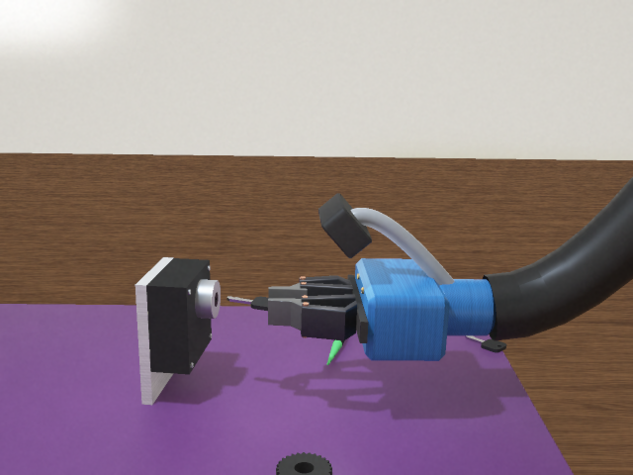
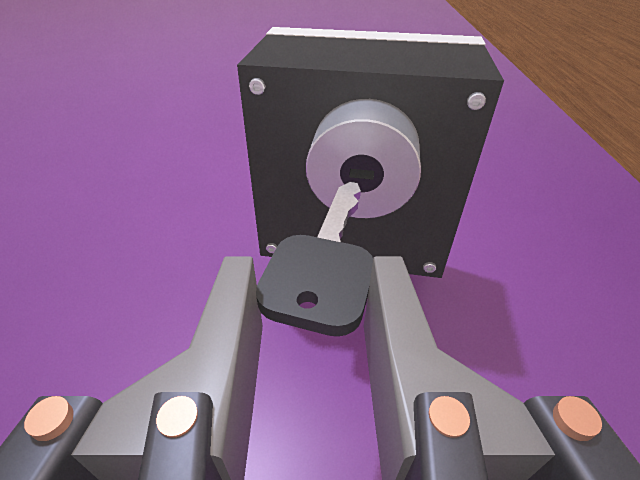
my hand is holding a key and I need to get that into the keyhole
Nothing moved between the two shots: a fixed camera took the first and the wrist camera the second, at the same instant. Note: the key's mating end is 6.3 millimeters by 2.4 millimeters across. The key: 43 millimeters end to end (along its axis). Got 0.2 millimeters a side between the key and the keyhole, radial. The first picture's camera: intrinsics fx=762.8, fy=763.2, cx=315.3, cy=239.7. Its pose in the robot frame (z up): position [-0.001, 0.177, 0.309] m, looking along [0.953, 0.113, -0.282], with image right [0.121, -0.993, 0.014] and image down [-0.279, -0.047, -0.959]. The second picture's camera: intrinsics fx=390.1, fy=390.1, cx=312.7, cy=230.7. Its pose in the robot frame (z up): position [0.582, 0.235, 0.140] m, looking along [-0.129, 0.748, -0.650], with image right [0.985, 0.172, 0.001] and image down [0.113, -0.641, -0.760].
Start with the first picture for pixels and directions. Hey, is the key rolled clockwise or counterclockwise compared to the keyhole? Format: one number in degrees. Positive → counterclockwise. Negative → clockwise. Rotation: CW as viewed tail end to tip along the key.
0

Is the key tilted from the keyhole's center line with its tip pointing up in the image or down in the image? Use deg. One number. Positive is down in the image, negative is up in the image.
-5

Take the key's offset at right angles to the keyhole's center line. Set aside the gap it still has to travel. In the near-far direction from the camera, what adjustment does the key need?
Move it farther from the camera.

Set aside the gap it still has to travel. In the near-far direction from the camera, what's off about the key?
It's too near the camera.

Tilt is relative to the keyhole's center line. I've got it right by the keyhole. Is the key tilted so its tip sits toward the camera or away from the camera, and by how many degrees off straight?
Tip away from the camera, 6°

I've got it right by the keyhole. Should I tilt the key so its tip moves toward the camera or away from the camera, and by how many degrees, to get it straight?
Tip toward the camera, 6°
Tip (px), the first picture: (227, 298)
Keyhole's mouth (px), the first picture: (216, 299)
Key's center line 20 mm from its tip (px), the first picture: (250, 301)
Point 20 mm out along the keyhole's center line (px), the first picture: (239, 300)
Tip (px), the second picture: (353, 186)
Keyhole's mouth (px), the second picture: (361, 174)
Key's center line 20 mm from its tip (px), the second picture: (333, 237)
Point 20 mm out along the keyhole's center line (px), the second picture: (355, 218)
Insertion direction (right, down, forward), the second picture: [0.17, -0.64, 0.75]
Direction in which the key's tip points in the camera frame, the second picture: [0.29, -0.65, 0.70]
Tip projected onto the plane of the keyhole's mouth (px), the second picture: (356, 166)
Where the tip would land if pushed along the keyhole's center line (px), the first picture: (215, 297)
